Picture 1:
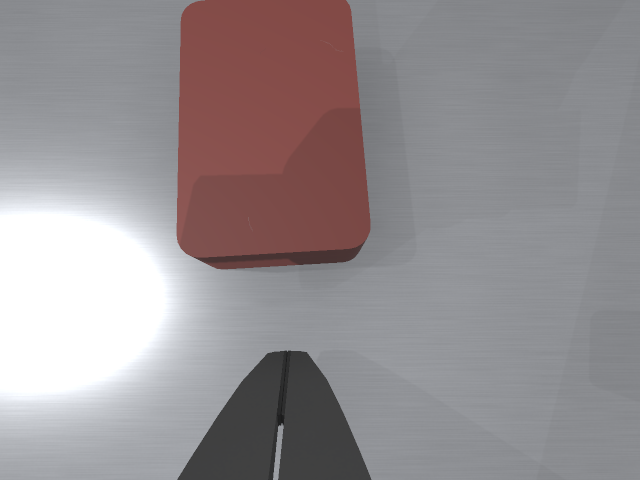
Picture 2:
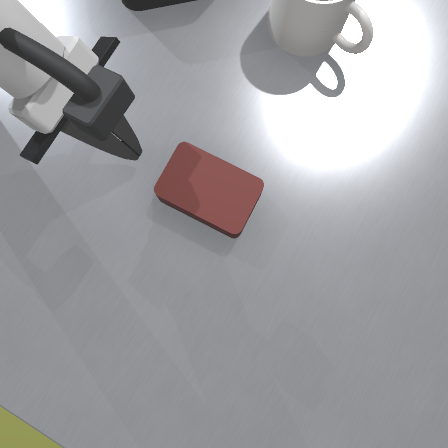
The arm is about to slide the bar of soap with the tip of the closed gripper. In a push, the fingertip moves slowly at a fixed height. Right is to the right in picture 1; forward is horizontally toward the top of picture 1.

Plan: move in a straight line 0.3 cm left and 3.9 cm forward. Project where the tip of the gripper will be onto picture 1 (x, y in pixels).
[280, 233]

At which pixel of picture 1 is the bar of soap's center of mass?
[274, 135]

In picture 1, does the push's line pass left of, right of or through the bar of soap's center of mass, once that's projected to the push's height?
Through it

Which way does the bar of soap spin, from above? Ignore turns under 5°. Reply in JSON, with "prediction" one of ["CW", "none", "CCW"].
{"prediction": "none"}
